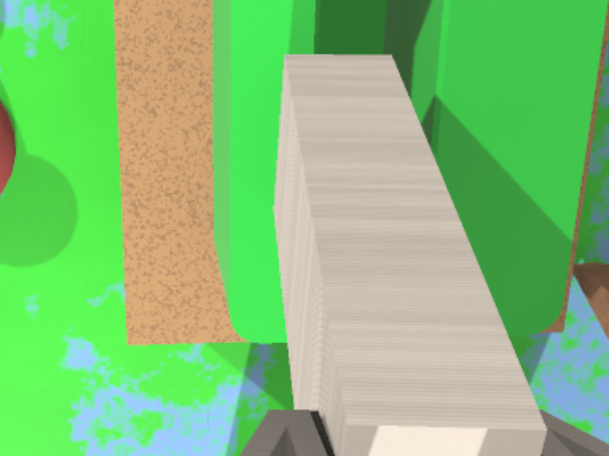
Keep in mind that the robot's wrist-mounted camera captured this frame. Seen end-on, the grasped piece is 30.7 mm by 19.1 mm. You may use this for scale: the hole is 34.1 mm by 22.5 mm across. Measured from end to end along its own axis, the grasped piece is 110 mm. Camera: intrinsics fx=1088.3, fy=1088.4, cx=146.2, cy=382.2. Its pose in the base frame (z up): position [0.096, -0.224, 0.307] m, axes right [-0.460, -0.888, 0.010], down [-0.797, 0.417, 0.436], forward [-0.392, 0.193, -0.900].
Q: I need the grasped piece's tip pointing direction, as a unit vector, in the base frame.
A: [0.11, -0.12, -0.99]
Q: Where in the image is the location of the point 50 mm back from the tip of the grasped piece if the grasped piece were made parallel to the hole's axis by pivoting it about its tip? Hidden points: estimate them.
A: (385, 216)
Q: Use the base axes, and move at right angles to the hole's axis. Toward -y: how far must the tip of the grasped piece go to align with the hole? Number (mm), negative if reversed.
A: 14
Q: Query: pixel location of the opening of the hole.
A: (379, 59)
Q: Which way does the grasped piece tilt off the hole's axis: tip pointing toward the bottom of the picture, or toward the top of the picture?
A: up
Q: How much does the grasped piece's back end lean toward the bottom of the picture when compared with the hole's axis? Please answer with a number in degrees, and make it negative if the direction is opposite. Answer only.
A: 9
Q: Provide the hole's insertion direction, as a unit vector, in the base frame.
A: [0.00, 0.00, -1.00]
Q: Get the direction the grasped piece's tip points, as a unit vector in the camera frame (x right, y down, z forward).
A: [0.05, -0.57, 0.82]
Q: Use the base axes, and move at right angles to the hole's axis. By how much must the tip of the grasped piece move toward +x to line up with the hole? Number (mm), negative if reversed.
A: 7
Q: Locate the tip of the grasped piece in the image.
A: (330, 136)
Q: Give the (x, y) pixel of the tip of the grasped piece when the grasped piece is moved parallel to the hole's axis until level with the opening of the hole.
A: (326, 130)
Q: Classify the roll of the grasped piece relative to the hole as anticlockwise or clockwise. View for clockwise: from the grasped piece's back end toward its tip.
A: clockwise
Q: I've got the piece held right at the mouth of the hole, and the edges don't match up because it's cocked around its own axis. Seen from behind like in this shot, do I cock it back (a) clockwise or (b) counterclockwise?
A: b
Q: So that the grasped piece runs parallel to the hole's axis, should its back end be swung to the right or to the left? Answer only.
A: right
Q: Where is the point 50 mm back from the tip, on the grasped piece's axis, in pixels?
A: (359, 265)
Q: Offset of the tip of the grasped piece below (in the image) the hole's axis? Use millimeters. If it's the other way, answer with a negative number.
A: 13
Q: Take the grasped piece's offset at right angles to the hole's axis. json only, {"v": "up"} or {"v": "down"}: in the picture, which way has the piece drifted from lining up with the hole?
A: {"v": "down"}
